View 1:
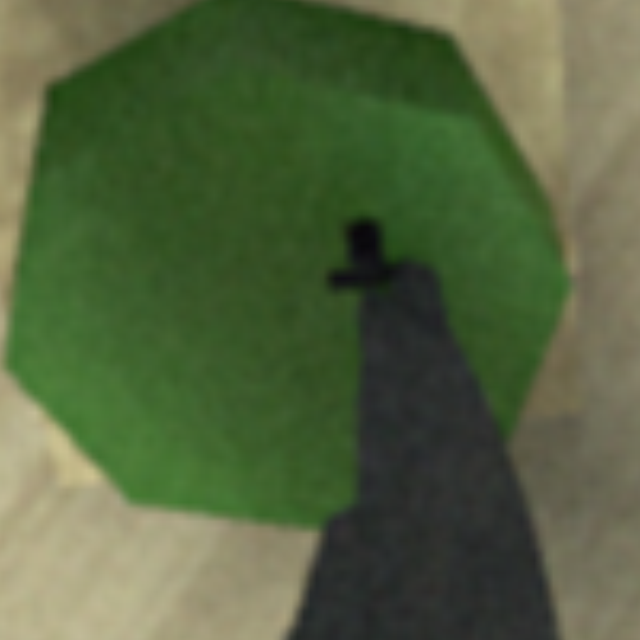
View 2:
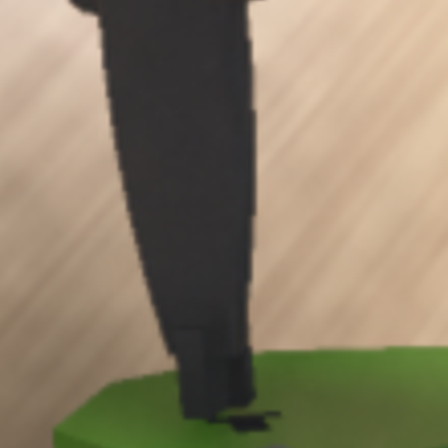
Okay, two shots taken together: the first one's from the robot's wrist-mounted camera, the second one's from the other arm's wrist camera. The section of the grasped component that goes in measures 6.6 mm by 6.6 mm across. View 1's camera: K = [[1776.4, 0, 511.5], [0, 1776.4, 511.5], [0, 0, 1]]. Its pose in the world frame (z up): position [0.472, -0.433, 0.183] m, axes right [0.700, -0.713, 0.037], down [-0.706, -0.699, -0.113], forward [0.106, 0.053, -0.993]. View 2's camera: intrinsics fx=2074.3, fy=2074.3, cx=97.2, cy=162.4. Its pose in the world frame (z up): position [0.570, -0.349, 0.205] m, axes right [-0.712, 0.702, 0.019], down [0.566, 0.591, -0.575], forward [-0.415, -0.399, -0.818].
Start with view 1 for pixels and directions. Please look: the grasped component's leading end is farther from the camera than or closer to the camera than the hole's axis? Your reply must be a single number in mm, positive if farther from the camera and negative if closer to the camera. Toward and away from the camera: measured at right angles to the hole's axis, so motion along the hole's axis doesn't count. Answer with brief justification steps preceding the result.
View 1: leading end at [404, 287], hole at [366, 253]
View 2: leading end at [210, 411], hole at [247, 423]
Let g be the gap along the axis, d the offset away from view 1's camera, and s the offset to the right in view 1
s ≈ 2.8 mm
In view 1 it looks 3.3 mm out along the axis: 0.56 g + 0.83 d - 0.01 s = 3.3
In view 2 it looks 1.4 mm out along the axis: 0.97 g + 0.23 d - 0.04 s = 1.4
Solving: g = 0.7 mm, d = 3.5 mm
=> 3.5
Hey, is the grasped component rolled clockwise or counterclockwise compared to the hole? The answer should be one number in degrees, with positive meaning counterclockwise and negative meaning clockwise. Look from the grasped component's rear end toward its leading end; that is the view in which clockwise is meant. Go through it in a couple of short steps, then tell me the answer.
Across its leading end, its midline runs from [374, 276] to [434, 299]
Matched to the hole, that would run from [370, 292] to [438, 282]
So it's rolled about 34° clockwise
=> -34
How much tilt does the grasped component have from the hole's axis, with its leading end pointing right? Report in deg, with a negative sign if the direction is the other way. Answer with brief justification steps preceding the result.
Leading end at [404, 287]
30 mm back along its center line: [447, 522]
If it were straight, that would be at [443, 522]
The difference has a component of 4.1 px right
At about 13.57 px/mm, that's 4.1 / 13.57 = 0.3 mm
Its rear end leans asin(0.3 / 30) = 1° that way, so its leading end points left
=> -1
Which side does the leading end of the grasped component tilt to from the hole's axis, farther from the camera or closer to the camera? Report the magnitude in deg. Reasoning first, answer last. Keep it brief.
If it were straight, the grasped component would be seen about 35° from end-on
It's seen about 36° from end-on
Its rear end leans 36 - 35 = 1° farther from the camera, so its leading end points closer to the camera
=> Closer, 1°
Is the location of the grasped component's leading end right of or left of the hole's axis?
Right
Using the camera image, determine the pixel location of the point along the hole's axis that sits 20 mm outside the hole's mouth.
[386, 400]
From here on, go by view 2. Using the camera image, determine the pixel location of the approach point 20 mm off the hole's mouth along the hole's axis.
[229, 208]
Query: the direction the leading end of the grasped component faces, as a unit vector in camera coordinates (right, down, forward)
[0.10, 0.99, 0.11]
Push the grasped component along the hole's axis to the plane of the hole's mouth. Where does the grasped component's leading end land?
[211, 418]
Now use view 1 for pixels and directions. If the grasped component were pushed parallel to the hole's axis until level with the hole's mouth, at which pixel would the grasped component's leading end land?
[404, 283]
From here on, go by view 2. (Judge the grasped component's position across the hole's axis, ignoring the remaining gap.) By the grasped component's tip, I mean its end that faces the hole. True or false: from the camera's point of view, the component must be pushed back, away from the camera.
False
